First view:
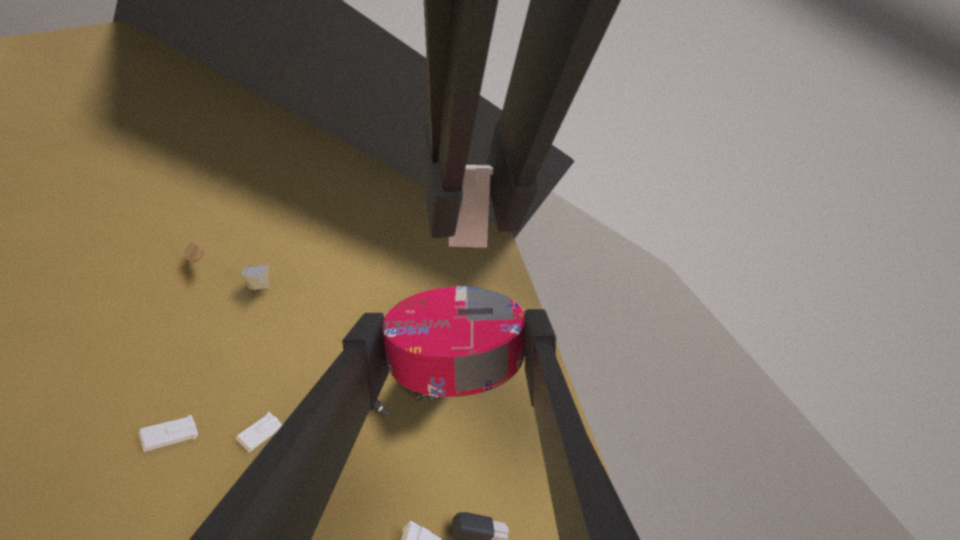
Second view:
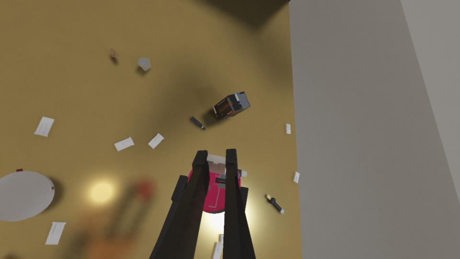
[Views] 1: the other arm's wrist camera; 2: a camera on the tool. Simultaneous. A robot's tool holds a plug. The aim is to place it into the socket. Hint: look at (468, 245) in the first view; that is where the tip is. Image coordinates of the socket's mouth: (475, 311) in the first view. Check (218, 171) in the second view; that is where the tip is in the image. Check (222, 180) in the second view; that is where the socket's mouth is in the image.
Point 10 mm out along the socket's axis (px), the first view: (474, 286)
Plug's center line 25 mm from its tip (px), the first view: (469, 172)
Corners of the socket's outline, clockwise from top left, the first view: (457, 309), (492, 307), (493, 313), (456, 315)
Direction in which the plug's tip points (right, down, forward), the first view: [-0.04, 0.92, 0.39]
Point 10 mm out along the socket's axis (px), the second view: (221, 177)
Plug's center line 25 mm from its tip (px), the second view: (217, 160)
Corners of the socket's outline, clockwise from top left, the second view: (215, 177), (229, 179), (228, 184), (214, 182)
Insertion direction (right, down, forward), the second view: [0.04, 0.51, 0.86]
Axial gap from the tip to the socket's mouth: 26 mm
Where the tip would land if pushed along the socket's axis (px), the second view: (220, 180)
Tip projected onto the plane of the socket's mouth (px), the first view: (470, 311)
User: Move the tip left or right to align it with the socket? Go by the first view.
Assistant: Right
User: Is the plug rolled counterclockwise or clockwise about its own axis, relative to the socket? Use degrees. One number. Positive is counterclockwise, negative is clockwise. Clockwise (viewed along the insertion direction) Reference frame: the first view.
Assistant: -2
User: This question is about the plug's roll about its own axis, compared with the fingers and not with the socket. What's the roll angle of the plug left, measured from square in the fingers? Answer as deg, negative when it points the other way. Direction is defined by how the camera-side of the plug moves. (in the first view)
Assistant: 14
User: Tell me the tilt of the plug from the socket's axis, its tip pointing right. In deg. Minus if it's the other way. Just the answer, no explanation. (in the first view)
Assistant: -3
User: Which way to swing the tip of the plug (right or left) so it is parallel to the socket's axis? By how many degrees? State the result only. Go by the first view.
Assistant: Right, 3 deg
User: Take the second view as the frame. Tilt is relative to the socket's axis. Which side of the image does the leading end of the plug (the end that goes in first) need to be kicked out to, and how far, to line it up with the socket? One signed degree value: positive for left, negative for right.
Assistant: -3°
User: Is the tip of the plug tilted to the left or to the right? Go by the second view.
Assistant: The tip is tilted to the left.
